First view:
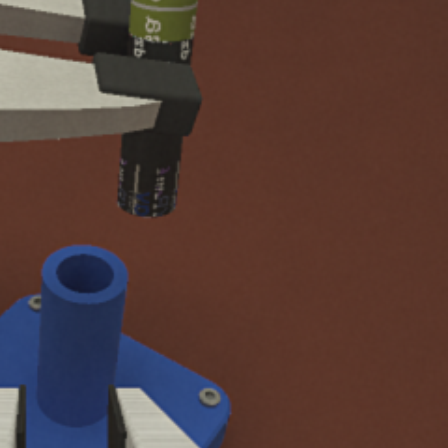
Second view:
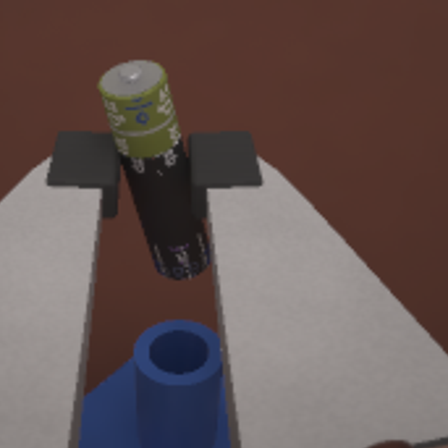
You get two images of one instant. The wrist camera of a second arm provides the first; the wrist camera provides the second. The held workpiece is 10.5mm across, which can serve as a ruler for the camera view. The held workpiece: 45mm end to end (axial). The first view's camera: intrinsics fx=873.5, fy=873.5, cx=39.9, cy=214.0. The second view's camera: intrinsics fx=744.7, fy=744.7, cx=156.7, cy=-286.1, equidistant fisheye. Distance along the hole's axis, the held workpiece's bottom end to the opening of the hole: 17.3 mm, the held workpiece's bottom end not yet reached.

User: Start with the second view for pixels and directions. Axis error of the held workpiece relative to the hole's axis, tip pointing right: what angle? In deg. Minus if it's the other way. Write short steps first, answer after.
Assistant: Tip at (183, 260)
30 mm back along its center line: (149, 144)
If it were straight, that would be at (185, 141)
The difference has a component of 35.5 px left
At about 6.26 px/mm, that's 35.5 / 6.26 = 5.7 mm
Its back end leans asin(5.7 / 30) = 11° that way, so its tip points right
Answer: +11
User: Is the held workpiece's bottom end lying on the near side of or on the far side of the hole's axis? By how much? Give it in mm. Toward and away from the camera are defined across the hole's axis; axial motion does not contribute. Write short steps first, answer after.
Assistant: The second view: tip at (183, 260), hole at (178, 351)
The first view: tip at (146, 205), hole at (85, 273)
Let g be the gap along the axis, d the offset away from the second view's camera, and s the offset to the right in the second view
s ≈ 0.5 mm
In the second view it looks 17.9 mm out along the axis: 0.57 g + 0.82 d = 17.9
In the first view it looks 9.8 mm across the axis (right is positive): 0.99 d + 0.11 s = 9.8
Solving: g = 17.2 mm, d = 9.8 mm
Answer: 9.8 mm to the far side
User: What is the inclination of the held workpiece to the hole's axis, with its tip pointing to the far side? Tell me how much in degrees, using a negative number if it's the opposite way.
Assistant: +1
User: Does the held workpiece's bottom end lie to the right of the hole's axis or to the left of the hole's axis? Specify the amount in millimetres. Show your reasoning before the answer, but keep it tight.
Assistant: Tip at (183, 260), hole at (178, 351)
Gap along the axis ≈ 17.3 mm
Pushed straight in, it lands at (182, 314)
Its miss has a component of 2.5 px right
Scale that way ≈ 5.34 px/mm
Offset = 2.5 / 5.34 = 0.5 mm
Answer: 0.5 mm right
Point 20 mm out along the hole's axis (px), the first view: (92, 190)
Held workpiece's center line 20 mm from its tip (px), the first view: (155, 99)
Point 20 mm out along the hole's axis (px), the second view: (180, 290)
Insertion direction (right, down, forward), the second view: [0.01, 0.99, 0.11]
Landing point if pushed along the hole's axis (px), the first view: (136, 276)
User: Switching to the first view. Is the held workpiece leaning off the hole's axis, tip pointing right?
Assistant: Yes
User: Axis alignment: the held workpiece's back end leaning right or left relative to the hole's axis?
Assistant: Left
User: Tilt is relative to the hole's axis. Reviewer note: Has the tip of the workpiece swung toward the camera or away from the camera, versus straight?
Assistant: The tip has swung 11° toward the camera.
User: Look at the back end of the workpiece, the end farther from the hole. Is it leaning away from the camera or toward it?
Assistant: Away
